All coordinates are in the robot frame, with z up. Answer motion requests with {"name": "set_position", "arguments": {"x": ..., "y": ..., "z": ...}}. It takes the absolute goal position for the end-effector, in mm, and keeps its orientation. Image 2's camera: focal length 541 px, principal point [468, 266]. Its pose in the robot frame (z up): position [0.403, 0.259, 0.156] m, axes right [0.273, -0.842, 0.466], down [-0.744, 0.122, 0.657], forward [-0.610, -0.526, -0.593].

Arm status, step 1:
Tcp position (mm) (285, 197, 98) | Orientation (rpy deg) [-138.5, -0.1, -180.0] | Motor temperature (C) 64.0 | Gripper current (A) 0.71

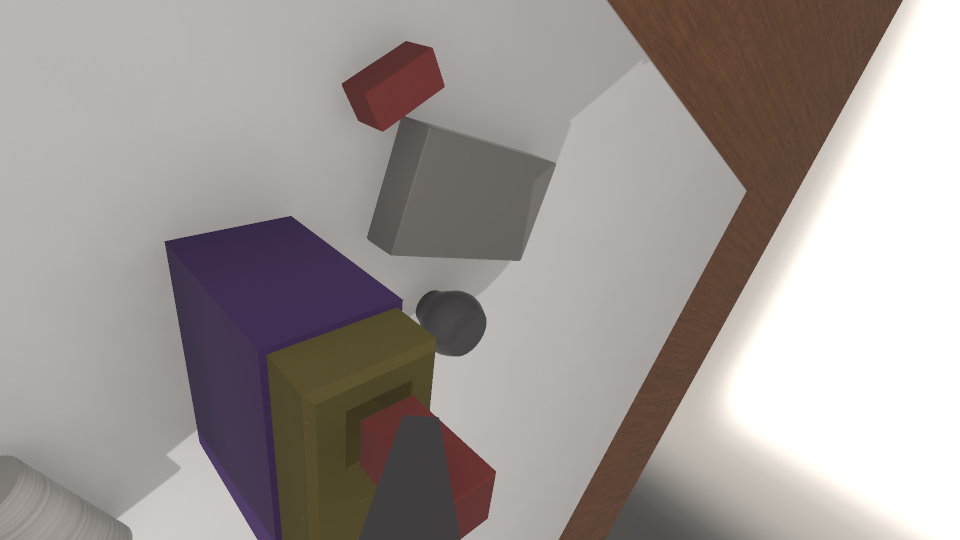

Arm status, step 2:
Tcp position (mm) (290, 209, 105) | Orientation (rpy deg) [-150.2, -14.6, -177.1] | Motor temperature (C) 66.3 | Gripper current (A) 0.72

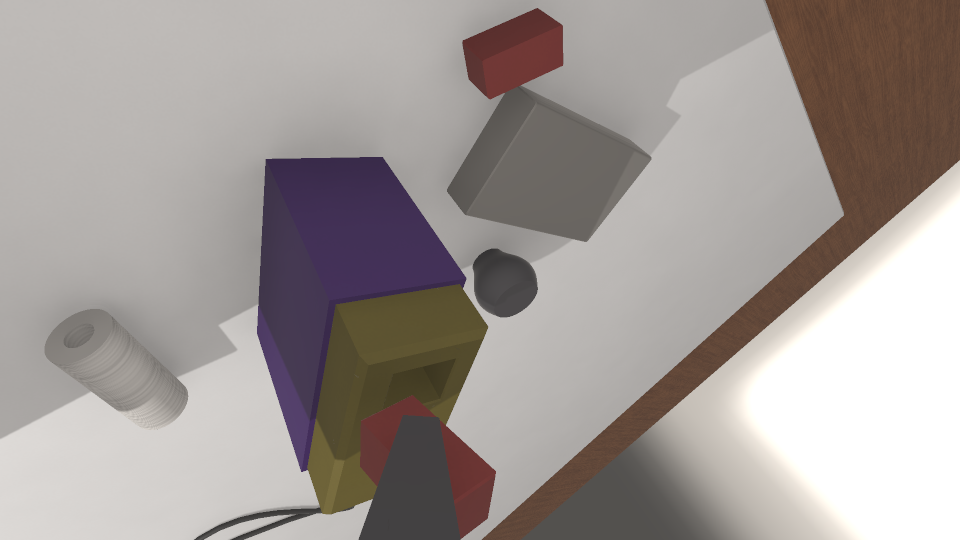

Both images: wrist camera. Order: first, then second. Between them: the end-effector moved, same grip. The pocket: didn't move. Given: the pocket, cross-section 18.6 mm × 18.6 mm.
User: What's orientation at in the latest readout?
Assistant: [-150.2, -14.6, -177.1]
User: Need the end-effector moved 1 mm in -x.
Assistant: {"name": "set_position", "arguments": {"x": 289, "y": 209, "z": 105}}
